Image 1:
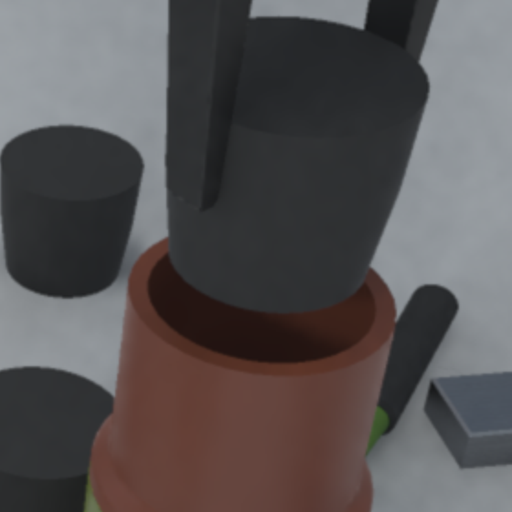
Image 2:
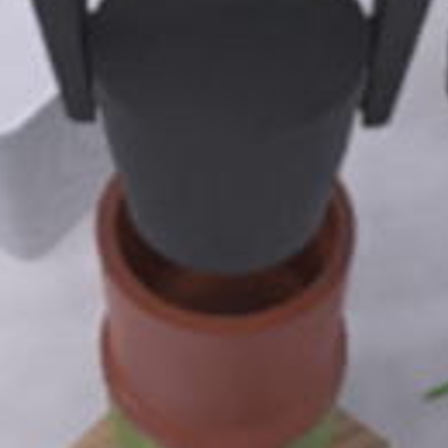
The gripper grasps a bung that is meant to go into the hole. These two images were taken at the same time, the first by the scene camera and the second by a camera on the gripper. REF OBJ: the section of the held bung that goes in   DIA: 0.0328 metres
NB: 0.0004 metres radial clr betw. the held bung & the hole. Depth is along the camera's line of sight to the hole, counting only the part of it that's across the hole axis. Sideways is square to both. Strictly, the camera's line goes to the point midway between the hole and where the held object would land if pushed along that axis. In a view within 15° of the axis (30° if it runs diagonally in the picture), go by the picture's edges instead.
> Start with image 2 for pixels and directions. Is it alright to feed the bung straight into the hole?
Yes. It's lined up and straight, so slide it straight in.
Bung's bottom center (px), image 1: (266, 256)
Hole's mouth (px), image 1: (259, 295)
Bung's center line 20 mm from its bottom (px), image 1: (285, 143)
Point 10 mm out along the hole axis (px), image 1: (269, 241)
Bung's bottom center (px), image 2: (227, 190)
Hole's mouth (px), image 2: (225, 221)
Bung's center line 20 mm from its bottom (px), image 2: (228, 95)
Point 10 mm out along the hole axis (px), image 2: (226, 179)
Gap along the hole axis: 0.72 cm
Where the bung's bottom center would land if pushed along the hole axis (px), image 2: (226, 220)
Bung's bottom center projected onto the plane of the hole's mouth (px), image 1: (259, 294)
